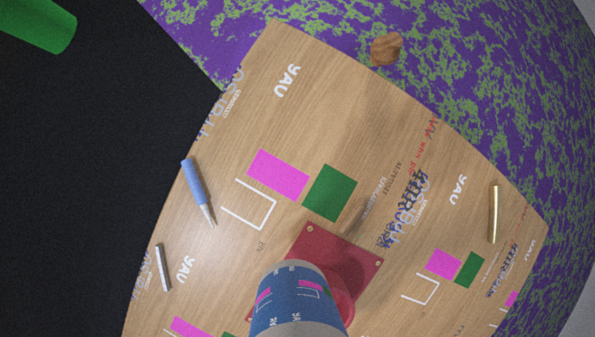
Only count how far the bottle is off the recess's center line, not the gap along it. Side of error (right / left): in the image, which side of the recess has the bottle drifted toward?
Left
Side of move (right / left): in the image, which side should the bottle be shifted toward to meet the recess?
Right
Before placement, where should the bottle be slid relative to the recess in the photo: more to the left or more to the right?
It should be slid more to the right.
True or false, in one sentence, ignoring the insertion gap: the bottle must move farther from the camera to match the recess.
True, it must move farther from the camera.
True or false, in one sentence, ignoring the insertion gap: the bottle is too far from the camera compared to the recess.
False, it is not too far from the camera.
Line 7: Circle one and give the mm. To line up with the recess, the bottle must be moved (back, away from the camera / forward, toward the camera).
Back, away from the camera, 39.8 mm
